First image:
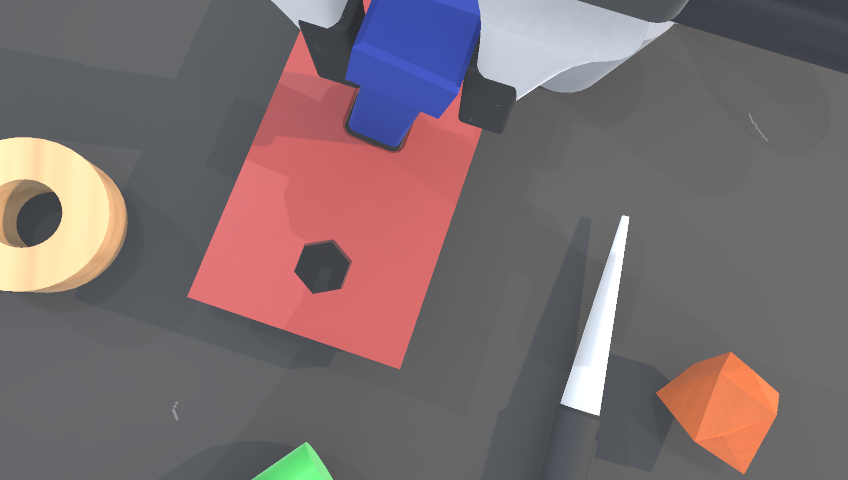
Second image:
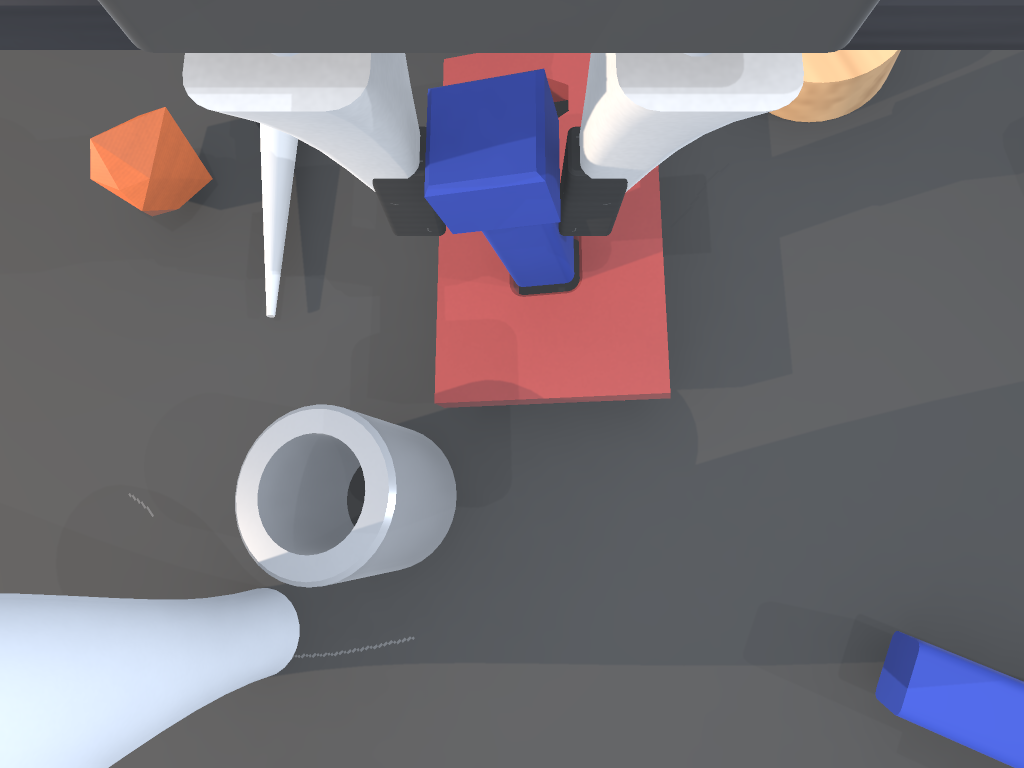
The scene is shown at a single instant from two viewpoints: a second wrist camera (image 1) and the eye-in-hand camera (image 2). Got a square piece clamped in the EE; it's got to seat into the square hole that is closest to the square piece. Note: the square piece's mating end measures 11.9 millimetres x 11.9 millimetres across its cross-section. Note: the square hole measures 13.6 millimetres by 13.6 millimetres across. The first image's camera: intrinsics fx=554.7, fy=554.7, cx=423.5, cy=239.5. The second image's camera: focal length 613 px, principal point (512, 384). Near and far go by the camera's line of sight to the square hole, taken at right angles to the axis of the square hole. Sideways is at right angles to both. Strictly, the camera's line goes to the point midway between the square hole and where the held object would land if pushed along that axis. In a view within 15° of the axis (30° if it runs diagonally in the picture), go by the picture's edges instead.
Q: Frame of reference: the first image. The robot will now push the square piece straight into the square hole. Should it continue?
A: Yes. It's lined up and straight, so push it straight in.
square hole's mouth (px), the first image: (381, 115)
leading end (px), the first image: (381, 114)
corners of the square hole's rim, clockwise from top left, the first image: (363, 76), (418, 100), (399, 154), (341, 130)
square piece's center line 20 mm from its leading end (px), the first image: (397, 79)
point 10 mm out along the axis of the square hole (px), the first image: (388, 99)
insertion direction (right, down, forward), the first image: [-0.23, 0.11, 0.97]
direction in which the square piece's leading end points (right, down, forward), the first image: [-0.23, 0.11, 0.97]
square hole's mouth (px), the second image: (545, 260)
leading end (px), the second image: (544, 256)
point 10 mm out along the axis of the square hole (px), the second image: (535, 239)
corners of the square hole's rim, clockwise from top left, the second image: (512, 232), (578, 225), (579, 289), (512, 295)
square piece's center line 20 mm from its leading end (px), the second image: (521, 209)
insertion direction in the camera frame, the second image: [0.24, 0.20, 0.95]
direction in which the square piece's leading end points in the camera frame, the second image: [0.24, 0.20, 0.95]
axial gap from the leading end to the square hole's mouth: 1.1 mm
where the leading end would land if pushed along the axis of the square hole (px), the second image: (545, 259)
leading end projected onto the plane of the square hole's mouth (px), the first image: (380, 116)
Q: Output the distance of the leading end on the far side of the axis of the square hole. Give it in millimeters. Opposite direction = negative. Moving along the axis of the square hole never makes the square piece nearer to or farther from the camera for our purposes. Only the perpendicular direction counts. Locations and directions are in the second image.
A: 0.2
